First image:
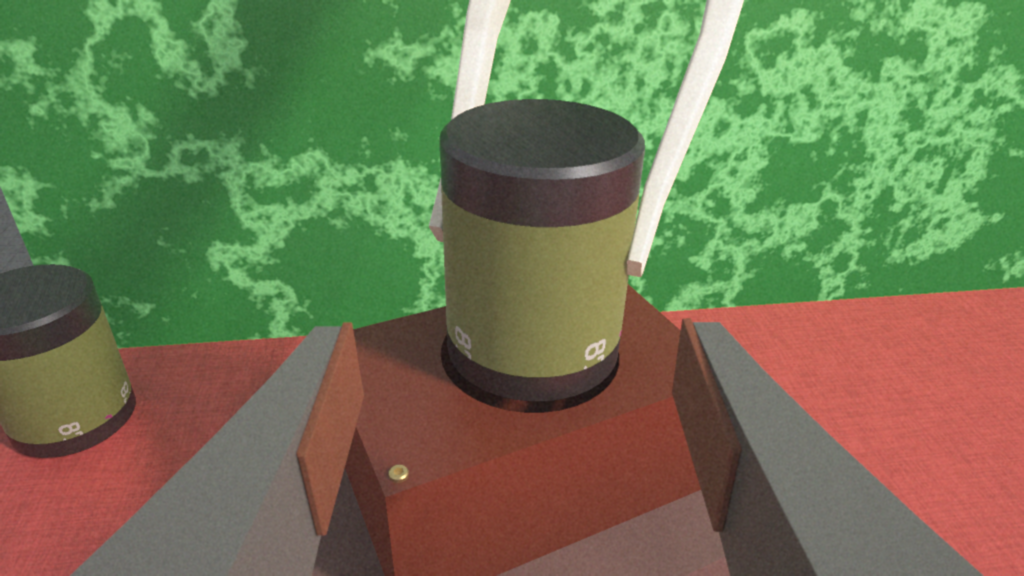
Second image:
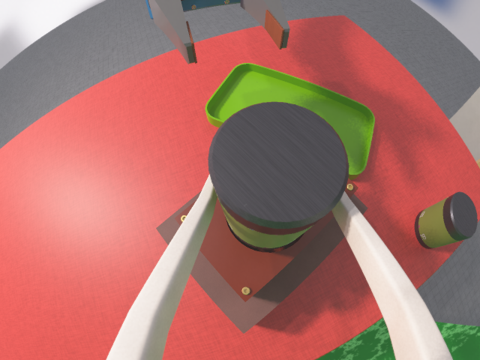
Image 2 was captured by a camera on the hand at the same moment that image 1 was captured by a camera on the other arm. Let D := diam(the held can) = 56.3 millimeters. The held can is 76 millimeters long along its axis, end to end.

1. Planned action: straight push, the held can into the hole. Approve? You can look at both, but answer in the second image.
Yes. It's lined up and straight, so push it straight in.
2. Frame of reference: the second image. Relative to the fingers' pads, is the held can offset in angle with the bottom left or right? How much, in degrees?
0°
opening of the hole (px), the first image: x=530, y=350
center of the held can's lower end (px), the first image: x=532, y=347
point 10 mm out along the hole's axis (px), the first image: x=531, y=326
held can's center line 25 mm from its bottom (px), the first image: x=535, y=284
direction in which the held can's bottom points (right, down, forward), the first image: [-0.02, 0.84, 0.55]
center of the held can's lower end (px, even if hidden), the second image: x=267, y=208
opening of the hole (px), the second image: x=268, y=209
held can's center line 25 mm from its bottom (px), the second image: x=270, y=196
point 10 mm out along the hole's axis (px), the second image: x=269, y=204
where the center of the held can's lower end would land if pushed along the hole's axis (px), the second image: x=267, y=209
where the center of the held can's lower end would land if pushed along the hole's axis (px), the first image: x=532, y=351
